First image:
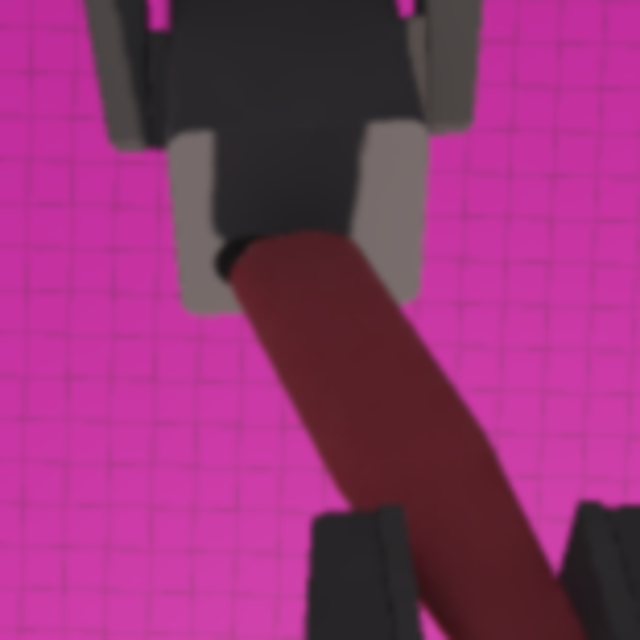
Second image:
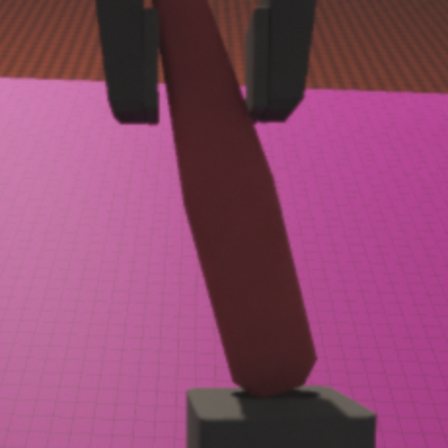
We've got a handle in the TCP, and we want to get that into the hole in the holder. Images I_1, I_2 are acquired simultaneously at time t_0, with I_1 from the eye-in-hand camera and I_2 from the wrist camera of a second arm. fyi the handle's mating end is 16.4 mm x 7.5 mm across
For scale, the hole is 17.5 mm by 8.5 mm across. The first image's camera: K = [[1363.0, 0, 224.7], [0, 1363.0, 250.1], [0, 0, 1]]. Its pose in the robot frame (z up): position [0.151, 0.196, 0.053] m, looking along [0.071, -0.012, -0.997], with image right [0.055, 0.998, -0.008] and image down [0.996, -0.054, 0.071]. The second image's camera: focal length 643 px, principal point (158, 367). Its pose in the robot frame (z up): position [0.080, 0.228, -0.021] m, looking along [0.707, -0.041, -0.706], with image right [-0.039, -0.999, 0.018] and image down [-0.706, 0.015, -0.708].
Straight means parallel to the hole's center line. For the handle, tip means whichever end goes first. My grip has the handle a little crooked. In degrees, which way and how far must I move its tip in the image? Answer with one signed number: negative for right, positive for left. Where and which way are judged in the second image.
15°
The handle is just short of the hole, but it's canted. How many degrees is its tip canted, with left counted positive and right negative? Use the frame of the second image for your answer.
-15°
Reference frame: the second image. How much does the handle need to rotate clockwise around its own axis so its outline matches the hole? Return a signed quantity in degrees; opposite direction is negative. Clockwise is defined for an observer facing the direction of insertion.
-3
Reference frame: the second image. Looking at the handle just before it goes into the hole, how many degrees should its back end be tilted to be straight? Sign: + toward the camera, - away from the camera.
-8°
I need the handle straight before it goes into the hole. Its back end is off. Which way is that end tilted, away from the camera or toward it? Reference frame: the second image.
Toward the camera.
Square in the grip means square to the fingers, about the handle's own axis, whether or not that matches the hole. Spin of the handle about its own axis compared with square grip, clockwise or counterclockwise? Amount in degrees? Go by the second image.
Counterclockwise, 1°
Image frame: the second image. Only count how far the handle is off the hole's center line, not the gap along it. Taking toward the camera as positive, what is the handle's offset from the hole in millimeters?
3.0 mm
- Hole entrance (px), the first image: (284, 261)
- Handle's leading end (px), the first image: (284, 250)
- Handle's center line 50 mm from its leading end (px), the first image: (467, 552)
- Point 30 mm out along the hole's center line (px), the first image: (301, 448)
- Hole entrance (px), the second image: (275, 394)
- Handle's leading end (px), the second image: (279, 389)
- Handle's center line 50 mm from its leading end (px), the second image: (209, 119)
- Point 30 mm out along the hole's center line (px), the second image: (278, 236)
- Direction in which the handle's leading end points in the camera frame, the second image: [0.28, 0.93, 0.23]
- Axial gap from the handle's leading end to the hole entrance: 1.5 mm
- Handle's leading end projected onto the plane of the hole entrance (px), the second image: (279, 397)
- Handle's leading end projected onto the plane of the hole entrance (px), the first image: (283, 242)
